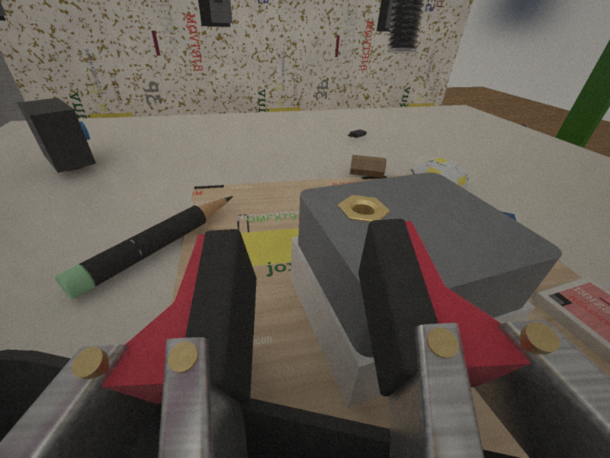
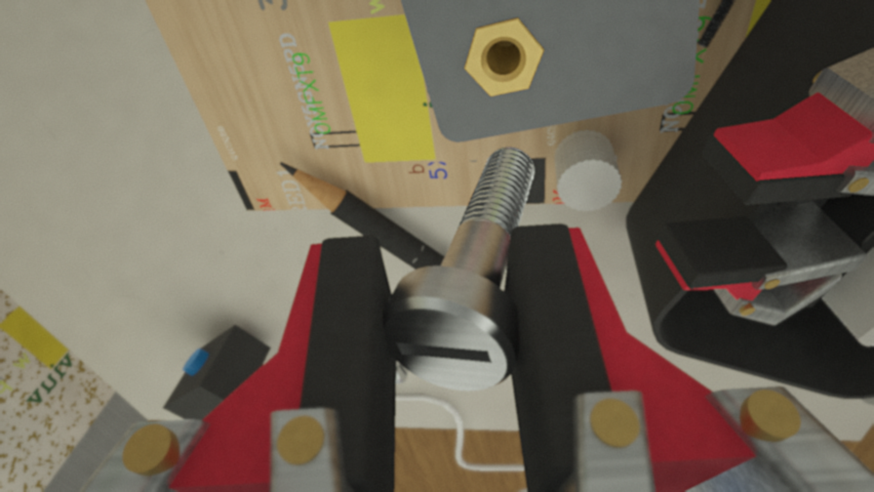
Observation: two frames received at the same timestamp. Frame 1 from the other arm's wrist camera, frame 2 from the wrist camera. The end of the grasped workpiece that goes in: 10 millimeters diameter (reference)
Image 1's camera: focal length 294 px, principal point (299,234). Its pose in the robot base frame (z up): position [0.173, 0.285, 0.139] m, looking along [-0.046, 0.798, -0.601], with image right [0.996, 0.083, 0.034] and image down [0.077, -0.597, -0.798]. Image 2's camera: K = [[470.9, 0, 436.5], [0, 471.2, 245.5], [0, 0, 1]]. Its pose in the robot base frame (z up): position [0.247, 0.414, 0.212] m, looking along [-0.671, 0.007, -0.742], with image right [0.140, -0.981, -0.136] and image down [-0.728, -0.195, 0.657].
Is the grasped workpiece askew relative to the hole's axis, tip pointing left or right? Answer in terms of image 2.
Right
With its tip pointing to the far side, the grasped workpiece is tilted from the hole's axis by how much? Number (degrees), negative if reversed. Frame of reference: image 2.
-1
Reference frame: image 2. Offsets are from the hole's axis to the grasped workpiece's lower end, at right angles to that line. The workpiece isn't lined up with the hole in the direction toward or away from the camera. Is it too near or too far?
Too near
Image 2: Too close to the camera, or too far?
Too close.
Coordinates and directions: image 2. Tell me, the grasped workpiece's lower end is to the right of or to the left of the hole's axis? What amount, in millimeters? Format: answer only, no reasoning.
Right, 3.4 mm
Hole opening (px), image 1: (363,206)
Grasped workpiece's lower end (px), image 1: (401,52)
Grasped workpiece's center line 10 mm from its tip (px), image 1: (406,15)
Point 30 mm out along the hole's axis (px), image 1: (376,144)
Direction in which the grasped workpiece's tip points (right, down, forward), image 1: [0.00, 0.89, 0.46]
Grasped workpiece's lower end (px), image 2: (510,167)
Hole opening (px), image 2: (503,60)
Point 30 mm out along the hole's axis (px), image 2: (499,102)
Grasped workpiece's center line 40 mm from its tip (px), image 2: (455,317)
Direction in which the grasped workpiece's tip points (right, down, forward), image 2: [0.30, -0.65, 0.70]
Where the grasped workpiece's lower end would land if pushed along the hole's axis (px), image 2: (514,55)
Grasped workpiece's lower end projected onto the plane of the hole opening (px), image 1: (368,210)
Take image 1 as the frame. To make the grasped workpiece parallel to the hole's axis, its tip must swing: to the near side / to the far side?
Far side
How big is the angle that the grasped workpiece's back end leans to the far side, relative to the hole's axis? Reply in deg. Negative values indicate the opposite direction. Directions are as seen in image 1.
9
